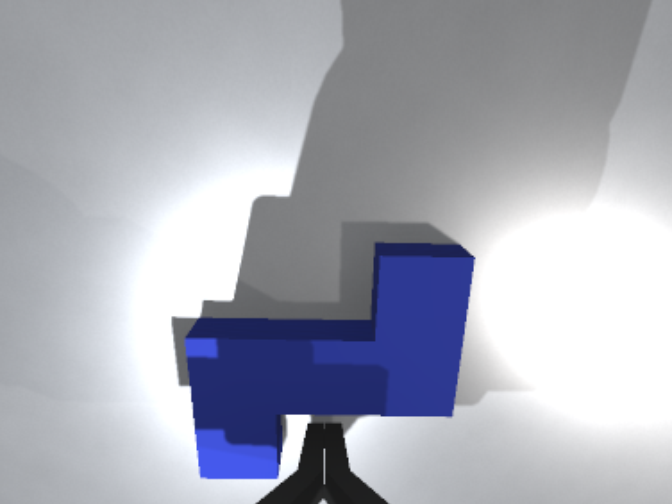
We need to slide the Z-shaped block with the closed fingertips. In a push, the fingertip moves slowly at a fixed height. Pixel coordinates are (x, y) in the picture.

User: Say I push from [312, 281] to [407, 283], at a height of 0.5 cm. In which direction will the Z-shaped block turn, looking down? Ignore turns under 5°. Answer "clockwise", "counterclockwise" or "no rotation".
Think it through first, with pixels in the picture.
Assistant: In the picture, it goes mostly right.
The center of mass is at [324, 366]. Projected to the push's height, it's at [324, 361].
The push's line passes above the center of mass.
Pushing right, above the center of mass, turns it clockwise.
Answer: clockwise
